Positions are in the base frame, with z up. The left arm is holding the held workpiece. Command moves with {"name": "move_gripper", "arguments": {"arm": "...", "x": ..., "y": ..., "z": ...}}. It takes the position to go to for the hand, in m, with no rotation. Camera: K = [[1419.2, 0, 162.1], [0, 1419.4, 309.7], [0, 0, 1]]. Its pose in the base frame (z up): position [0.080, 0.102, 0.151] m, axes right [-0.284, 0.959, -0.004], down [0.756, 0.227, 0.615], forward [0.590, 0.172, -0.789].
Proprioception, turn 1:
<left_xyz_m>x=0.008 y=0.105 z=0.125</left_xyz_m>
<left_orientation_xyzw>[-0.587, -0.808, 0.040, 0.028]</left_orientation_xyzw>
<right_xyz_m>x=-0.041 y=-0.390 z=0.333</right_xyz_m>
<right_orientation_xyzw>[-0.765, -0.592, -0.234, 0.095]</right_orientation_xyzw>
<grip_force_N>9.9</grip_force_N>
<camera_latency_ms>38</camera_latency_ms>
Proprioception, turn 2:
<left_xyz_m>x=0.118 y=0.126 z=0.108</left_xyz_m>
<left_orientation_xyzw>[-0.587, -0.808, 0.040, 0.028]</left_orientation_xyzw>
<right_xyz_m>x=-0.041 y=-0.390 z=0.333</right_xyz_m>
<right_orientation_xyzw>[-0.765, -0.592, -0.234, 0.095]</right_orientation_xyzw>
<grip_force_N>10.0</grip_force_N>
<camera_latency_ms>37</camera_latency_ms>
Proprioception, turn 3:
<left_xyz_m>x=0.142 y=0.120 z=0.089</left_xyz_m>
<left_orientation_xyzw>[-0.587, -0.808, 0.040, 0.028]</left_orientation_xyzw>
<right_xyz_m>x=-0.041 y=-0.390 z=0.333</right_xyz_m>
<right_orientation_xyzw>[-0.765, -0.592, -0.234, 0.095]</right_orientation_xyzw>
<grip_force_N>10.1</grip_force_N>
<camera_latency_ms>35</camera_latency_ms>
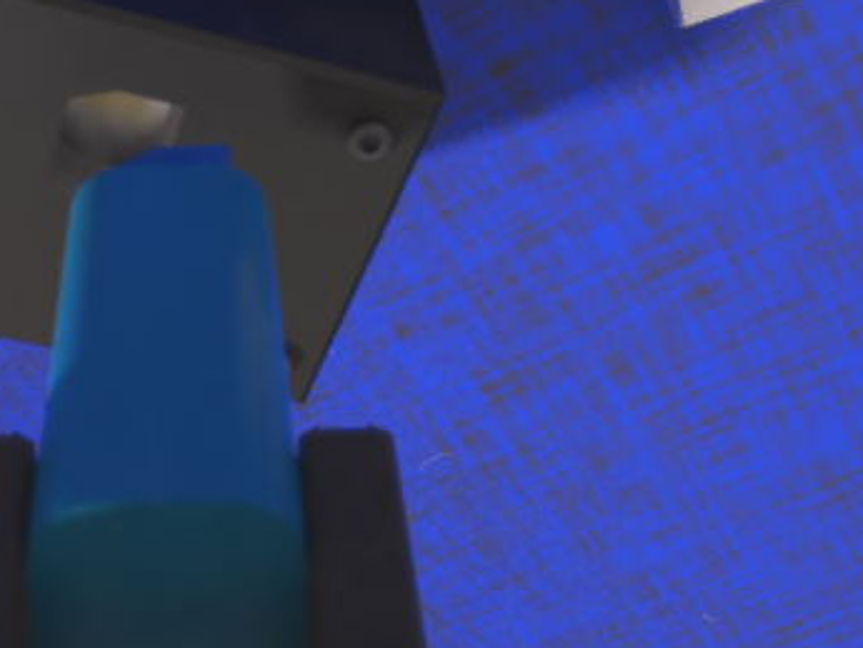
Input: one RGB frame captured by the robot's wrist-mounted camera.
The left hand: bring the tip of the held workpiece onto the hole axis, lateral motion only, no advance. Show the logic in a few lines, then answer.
Now at x=0.142 y=0.120 z=0.089
Move by x=0.003 y=-0.005 z=0.000
x: 0.142 + 0.003 = 0.145
y: 0.120 - 0.005 = 0.115
z: 0.089 + 0.000 = 0.089
=> {"name": "move_gripper", "arguments": {"arm": "left", "x": 0.145, "y": 0.115, "z": 0.089}}

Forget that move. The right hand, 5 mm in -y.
{"name": "move_gripper", "arguments": {"arm": "right", "x": -0.041, "y": -0.395, "z": 0.333}}
